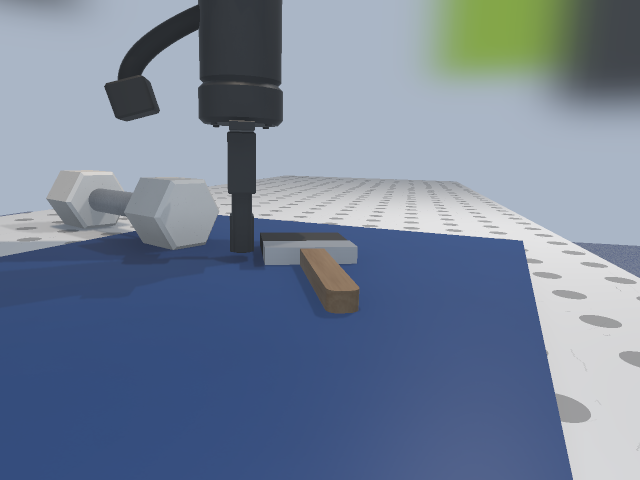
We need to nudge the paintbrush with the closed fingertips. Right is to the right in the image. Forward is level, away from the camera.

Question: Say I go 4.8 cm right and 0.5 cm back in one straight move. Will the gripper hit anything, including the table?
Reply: Yes.
